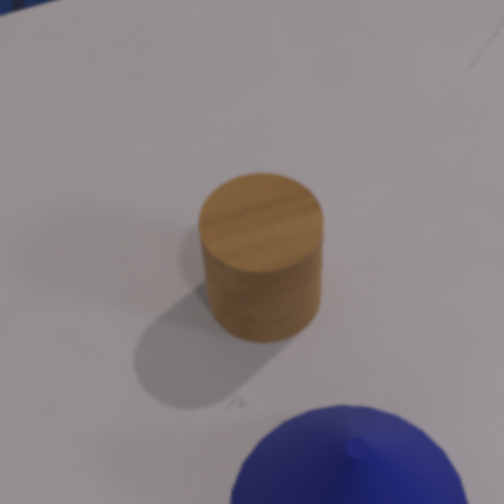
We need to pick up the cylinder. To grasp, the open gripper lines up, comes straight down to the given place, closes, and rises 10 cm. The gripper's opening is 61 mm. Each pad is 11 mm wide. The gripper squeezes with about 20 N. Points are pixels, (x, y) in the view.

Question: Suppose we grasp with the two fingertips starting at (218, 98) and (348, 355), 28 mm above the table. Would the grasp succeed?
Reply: No.
